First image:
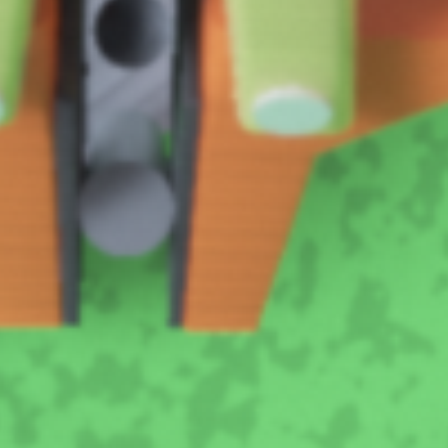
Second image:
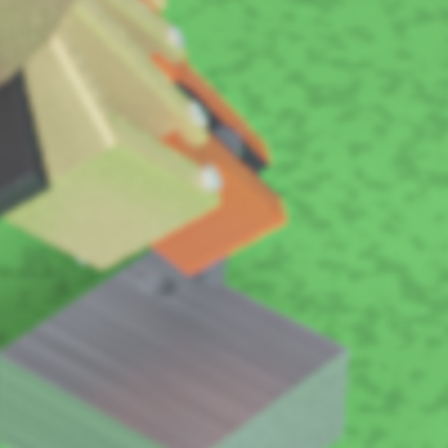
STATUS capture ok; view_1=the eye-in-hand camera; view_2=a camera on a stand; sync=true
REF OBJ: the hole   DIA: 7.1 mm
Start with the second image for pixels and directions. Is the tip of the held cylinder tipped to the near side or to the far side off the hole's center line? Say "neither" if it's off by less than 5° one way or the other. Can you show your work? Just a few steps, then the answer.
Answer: If it were straight, the held cylinder would be seen about 54° from end-on
It's seen about 39° from end-on
Its rear end leans 54 - 39 = 15° to the near side, so its tip points to the far side
So: Far side

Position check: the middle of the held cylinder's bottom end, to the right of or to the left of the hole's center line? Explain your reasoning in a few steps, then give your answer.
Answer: Tip at (209, 273), hole at (159, 285)
Gap along the axis ≈ 2.2 mm
Pushed straight in, it lands at (209, 282)
Its miss has a component of 50.0 px right
Scale that way ≈ 5.02 px/mm
Offset = 50.0 / 5.02 = 10.0 mm
So: Right

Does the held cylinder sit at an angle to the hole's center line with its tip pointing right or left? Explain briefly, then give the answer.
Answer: Tip at (209, 273)
30 mm back along its center line: (220, 175)
If it were straight, that would be at (214, 148)
The difference has a component of 7.1 px right
At about 5.19 px/mm, that's 7.1 / 5.19 = 1.4 mm
Its rear end leans asin(1.4 / 30) = 3° that way, so its tip points left
So: Left

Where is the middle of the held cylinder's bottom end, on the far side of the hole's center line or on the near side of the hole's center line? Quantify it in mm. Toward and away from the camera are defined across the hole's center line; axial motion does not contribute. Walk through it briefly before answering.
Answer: The second image: tip at (209, 273), hole at (159, 285)
The first image: tip at (127, 146), hole at (131, 29)
Let g be the gap along the axis, d the offset away from the second image's camera, and s the offset to the right in the second image
s ≈ 10.0 mm
In the second image it looks 2.7 mm out along the axis: 0.8 g + 0.59 d - 0.01 s = 2.7
In the first image it looks 2.3 mm out along the axis: 0.27 g + 0.96 d + 0.01 s = 2.3
Solving: g = 2.3 mm, d = 1.6 mm
So: 1.6 mm to the far side

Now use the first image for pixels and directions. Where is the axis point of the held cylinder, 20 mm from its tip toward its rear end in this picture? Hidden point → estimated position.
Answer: (127, 173)

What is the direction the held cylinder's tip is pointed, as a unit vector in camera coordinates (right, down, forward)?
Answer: [0.02, -0.19, 0.98]

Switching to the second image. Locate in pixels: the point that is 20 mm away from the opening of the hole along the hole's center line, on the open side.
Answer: (161, 203)

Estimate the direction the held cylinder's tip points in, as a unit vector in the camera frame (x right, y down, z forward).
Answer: [-0.05, 0.59, 0.81]

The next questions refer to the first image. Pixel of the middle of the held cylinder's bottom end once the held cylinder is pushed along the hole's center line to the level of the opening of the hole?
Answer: (121, 143)

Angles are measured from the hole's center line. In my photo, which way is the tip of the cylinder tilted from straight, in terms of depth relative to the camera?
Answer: Away from the camera
